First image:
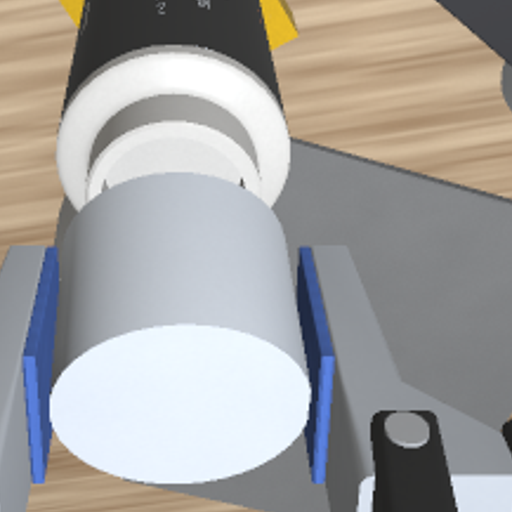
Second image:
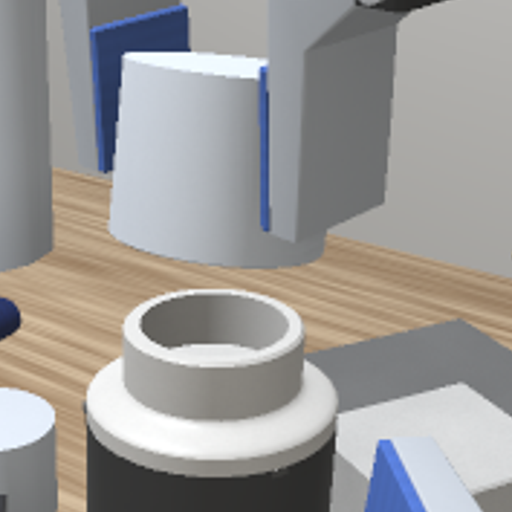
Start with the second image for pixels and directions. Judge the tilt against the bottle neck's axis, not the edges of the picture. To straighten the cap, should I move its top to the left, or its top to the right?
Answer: Top to the left

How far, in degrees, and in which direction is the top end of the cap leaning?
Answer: 5° to the right

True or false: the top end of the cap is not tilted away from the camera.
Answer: False

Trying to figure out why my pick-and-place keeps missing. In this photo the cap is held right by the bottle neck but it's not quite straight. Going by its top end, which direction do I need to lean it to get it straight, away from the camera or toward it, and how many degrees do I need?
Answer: Toward the camera, 8°

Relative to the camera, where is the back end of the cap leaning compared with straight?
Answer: Away from the camera
